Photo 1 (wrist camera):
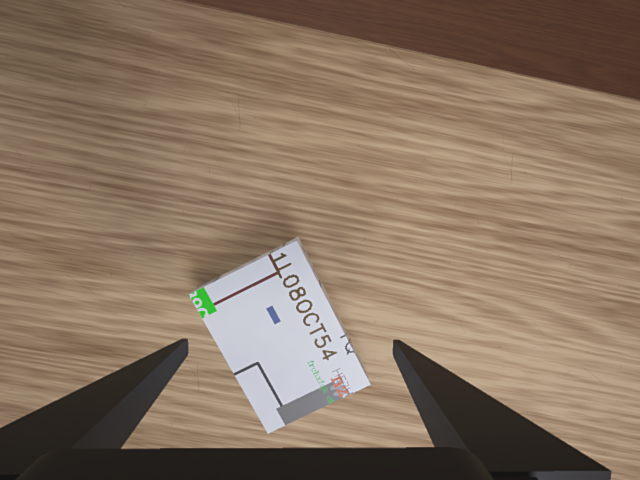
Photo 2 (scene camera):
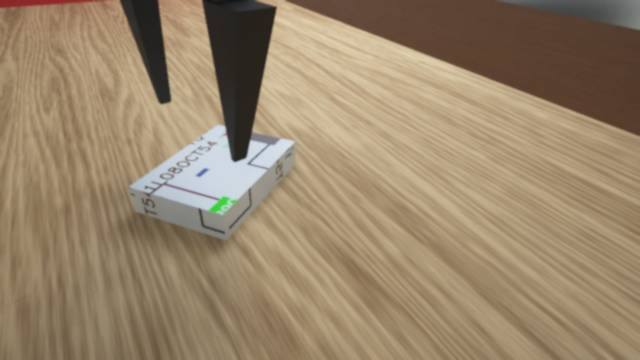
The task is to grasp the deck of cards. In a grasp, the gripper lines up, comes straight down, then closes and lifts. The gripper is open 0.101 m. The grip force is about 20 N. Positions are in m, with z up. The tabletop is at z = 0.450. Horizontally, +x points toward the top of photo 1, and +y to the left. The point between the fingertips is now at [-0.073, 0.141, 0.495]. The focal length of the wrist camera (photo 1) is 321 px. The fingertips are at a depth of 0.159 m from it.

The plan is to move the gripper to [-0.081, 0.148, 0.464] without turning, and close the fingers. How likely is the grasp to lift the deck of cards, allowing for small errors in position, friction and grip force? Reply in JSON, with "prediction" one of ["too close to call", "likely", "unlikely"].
{"prediction": "too close to call"}

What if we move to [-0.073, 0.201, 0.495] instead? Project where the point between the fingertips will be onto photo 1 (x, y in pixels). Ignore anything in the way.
[169, 347]

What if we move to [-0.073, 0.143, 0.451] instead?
[292, 315]

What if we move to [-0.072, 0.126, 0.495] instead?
[322, 345]

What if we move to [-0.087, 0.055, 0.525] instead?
[496, 411]

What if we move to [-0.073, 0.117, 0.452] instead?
[333, 315]

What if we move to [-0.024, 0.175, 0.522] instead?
[198, 259]
